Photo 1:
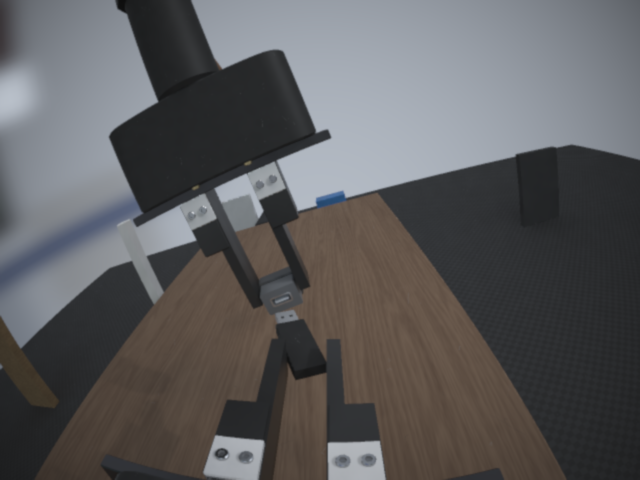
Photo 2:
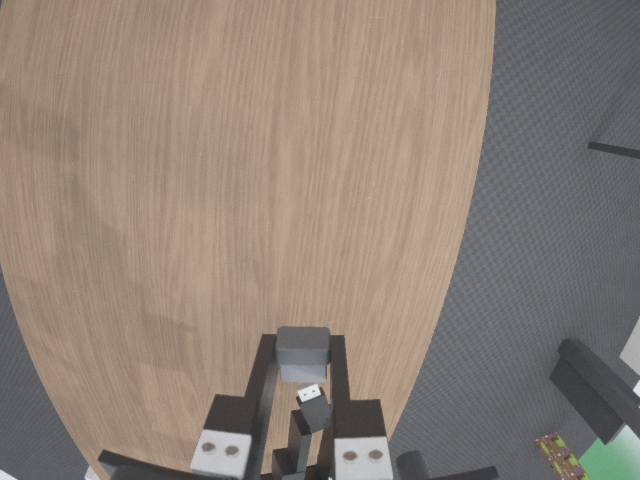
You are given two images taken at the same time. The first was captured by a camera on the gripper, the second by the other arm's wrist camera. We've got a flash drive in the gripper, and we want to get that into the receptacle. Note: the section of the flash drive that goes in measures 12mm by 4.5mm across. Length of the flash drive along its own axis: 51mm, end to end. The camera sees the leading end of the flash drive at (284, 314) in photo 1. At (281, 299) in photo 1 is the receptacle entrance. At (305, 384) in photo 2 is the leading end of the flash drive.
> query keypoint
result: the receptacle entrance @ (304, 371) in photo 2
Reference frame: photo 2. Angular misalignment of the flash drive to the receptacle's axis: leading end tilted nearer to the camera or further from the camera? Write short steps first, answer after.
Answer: Leading end at (305, 384)
50 mm back along its center line: (321, 424)
If it were straight, that would be at (307, 433)
The difference has a component of 7.0 px further from the camera
At about 1.14 px/mm, that's 7.0 / 1.14 = 6.1 mm
Its rear end leans asin(6.1 / 50) = 7° that way, so its leading end points nearer to the camera
Final answer: nearer
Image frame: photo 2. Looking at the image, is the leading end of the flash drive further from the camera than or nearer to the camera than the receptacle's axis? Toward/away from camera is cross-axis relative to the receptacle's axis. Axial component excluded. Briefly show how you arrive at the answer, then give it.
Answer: Photo 2: leading end at (305, 384), receptacle at (304, 371)
Photo 1: leading end at (284, 314), receptacle at (281, 299)
Let g be the gap along the axis, d the offset away from photo 2's camera, and s the offset to the right in photo 2
s ≈ 0.7 mm
In photo 2 it looks 7.9 mm out along the axis: 0.72 g - 0.7 d = 7.9
In photo 1 it looks 9.1 mm out along the axis: 0.51 g + 0.82 d - 0.27 s = 9.1
Solving: g = 13.7 mm, d = 2.8 mm
Final answer: further
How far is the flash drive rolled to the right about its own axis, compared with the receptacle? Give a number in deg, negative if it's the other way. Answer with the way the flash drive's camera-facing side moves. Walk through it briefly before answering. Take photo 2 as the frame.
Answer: Across its leading end, its midline runs from (296, 388) to (315, 380)
Matched to the receptacle, that would run from (295, 385) to (316, 383)
So it's rolled about 21° to the right
Final answer: 21
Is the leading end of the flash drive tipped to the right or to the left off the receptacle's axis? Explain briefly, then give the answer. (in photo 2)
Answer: Leading end at (305, 384)
50 mm back along its center line: (321, 424)
If it were straight, that would be at (307, 433)
The difference has a component of 14.3 px to the right
At about 1.48 px/mm, that's 14.3 / 1.48 = 9.7 mm
Its rear end leans asin(9.7 / 50) = 11° that way, so its leading end points to the left
Final answer: left
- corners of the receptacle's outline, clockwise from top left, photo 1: (271, 299), (288, 293), (291, 299), (274, 305)
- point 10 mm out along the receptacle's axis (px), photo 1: (281, 307)
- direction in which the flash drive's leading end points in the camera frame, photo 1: [-0.34, -0.38, 0.86]
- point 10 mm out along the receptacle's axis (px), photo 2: (304, 383)
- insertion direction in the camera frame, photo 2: [0.00, -0.94, -0.35]
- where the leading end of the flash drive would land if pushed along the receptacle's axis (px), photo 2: (305, 367)
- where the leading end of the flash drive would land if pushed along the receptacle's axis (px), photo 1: (284, 302)
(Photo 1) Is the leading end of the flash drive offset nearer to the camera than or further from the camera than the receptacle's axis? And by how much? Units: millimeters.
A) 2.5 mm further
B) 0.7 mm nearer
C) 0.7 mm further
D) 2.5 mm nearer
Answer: A
